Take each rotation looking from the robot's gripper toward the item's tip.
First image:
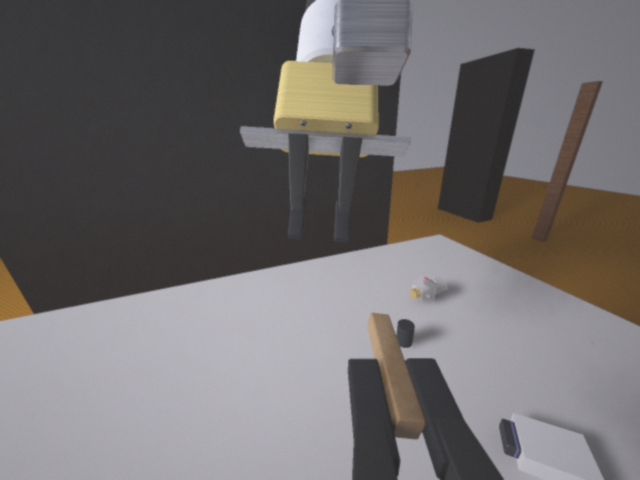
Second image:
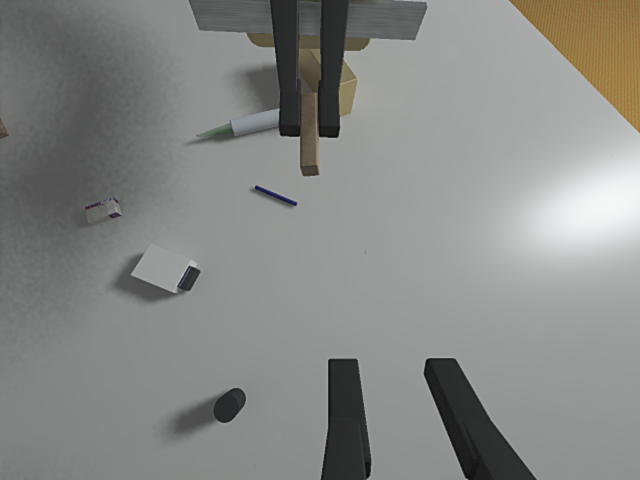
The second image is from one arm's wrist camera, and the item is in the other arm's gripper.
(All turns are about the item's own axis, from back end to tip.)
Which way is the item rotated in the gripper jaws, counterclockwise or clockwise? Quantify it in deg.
Clockwise, 10°

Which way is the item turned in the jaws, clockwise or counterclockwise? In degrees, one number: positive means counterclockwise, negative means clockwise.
-10
